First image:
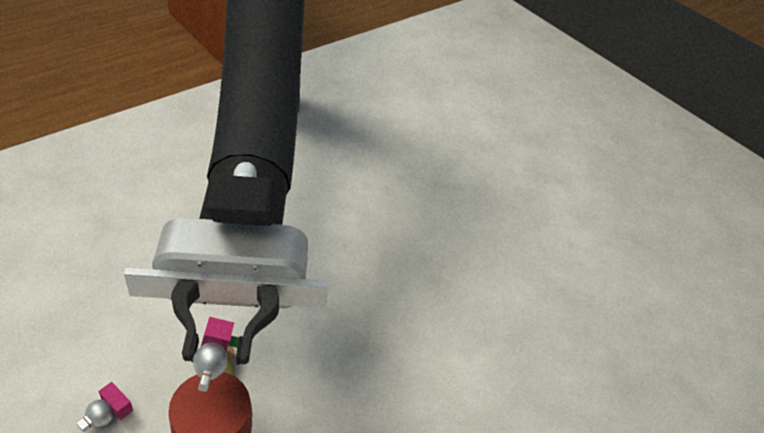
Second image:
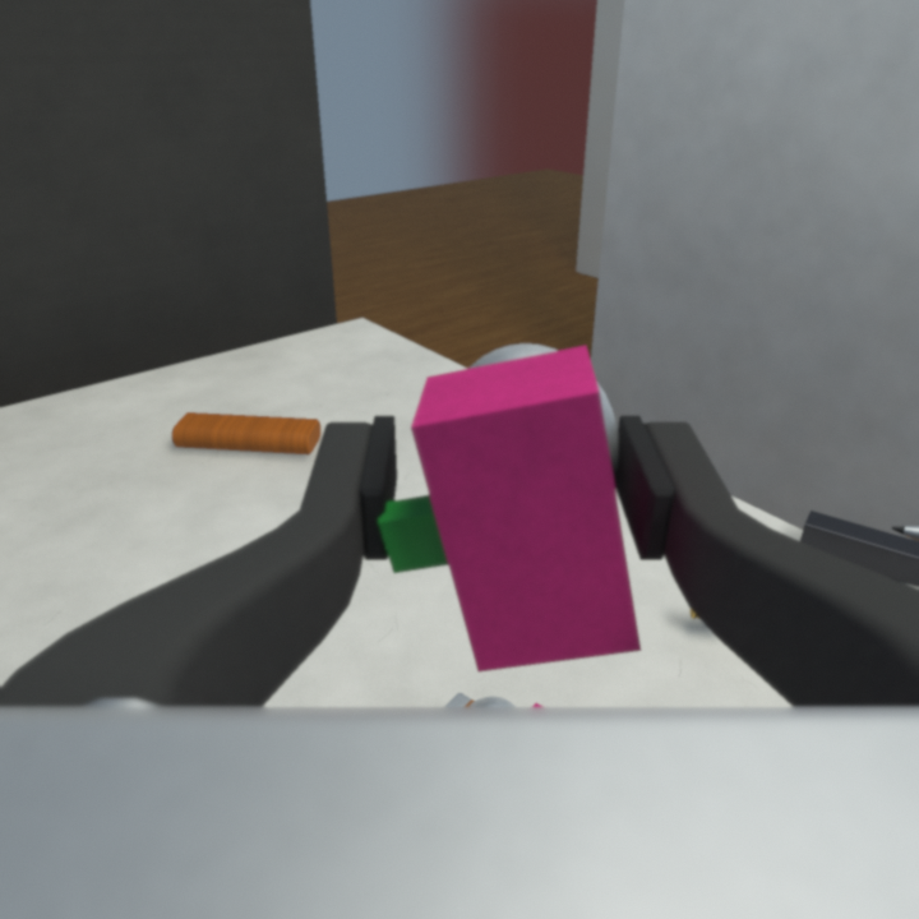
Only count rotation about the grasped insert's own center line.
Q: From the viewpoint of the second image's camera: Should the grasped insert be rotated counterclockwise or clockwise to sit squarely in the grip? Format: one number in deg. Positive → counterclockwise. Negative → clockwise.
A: -13

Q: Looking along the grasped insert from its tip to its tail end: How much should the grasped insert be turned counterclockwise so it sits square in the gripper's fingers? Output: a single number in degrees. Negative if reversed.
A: 13

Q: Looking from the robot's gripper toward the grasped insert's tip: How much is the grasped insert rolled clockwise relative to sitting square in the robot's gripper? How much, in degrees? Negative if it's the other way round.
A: -13
